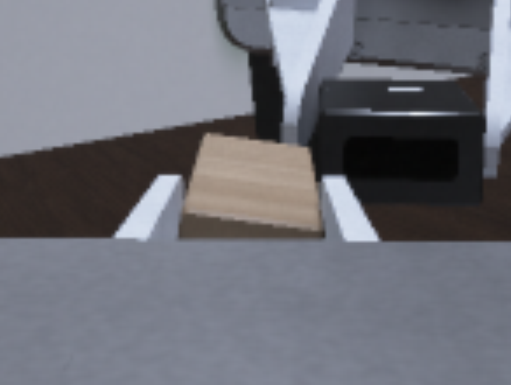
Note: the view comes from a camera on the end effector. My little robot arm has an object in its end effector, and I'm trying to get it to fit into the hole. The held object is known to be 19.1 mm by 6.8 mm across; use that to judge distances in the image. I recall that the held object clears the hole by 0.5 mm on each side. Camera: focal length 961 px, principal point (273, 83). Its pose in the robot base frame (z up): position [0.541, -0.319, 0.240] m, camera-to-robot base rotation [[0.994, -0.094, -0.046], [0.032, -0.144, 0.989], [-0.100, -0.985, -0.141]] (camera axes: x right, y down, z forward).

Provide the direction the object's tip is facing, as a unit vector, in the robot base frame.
[-0.04, 1.00, 0.03]

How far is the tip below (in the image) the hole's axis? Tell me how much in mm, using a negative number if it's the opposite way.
0

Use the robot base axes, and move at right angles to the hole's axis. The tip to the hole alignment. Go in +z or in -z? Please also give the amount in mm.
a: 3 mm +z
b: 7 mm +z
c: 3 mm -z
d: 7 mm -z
c

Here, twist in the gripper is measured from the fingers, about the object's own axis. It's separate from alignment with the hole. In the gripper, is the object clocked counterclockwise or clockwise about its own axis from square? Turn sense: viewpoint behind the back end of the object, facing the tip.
clockwise

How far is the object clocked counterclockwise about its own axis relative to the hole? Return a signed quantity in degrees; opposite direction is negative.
-7

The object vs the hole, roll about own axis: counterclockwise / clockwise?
clockwise

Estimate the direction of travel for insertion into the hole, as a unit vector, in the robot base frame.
[0.02, 1.00, 0.03]

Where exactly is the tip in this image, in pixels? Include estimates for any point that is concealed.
(254, 158)

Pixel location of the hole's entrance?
(400, 159)

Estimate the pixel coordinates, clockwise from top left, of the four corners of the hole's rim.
(344, 136), (459, 138), (457, 182), (343, 179)

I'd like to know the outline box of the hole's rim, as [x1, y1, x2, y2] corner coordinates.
[343, 136, 459, 182]

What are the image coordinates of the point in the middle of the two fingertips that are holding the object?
(251, 212)

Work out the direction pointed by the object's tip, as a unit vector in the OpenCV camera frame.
[-0.01, -0.17, 0.99]

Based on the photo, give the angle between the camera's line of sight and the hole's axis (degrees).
15

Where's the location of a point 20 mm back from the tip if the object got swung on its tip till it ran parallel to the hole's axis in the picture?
(246, 189)

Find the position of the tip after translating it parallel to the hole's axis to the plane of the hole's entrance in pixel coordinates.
(255, 157)

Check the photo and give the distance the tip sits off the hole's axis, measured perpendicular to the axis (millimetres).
26
